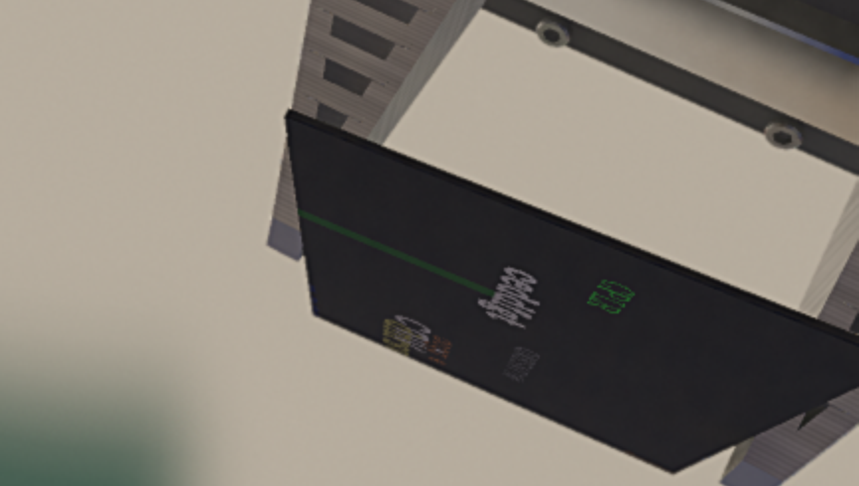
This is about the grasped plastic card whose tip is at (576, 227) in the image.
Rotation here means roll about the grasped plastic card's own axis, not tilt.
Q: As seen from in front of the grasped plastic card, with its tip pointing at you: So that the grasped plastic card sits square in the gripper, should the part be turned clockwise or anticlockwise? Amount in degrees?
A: clockwise, 4.3°
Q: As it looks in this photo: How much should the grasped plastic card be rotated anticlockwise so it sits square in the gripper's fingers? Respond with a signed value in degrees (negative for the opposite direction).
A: -4.3
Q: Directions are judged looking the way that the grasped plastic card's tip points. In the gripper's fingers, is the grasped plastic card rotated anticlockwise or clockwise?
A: clockwise
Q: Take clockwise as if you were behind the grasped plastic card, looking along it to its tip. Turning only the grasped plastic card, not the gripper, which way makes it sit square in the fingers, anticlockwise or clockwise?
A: anticlockwise
